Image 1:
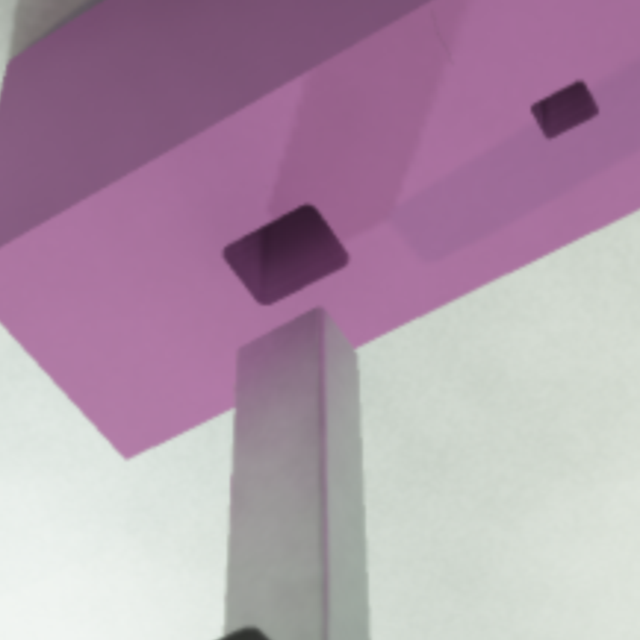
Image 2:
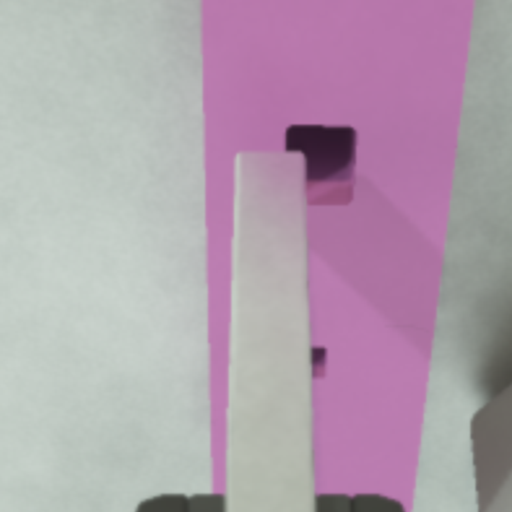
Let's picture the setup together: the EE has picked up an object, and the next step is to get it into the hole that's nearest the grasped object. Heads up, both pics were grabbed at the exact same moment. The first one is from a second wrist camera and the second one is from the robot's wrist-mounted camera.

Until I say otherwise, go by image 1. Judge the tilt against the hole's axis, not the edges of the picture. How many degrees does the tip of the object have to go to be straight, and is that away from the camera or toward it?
2°, toward the camera
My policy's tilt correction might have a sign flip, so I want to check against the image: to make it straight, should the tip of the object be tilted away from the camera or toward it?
The tip should be tilted toward the camera.
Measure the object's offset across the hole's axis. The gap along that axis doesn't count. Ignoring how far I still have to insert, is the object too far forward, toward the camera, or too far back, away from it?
It's too far back.
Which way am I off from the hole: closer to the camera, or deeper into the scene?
Deeper into the scene.
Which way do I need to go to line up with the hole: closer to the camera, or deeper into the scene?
Closer to the camera.
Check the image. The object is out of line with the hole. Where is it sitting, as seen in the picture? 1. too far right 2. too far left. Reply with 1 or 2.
1
